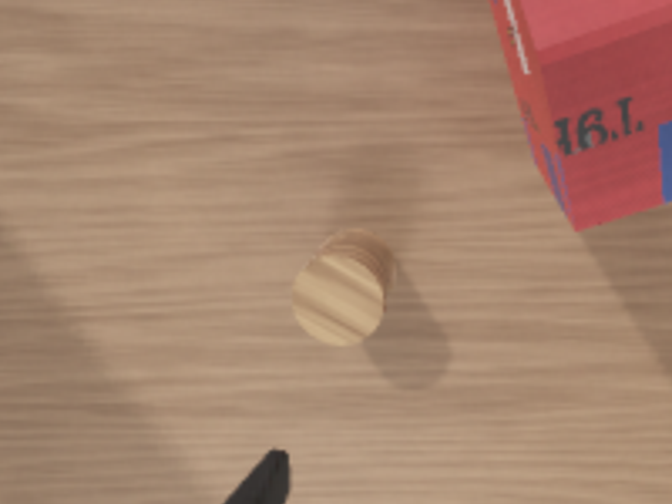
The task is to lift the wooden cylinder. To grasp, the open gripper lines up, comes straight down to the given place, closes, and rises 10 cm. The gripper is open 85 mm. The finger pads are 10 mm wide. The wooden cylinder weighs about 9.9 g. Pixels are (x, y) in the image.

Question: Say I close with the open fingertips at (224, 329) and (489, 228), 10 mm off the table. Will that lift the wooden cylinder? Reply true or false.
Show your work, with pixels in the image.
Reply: Way in: clear.
The fingers overlap it by 26 mm from their tips.
Width at the pads: 23 mm
Once gripped, the pads press on it head-on.
Weight: about 9.9 g
Center of mass: (348, 283), 1 mm horizontally from the middle of where it's gripped
The pads can hold that.
Answer: true
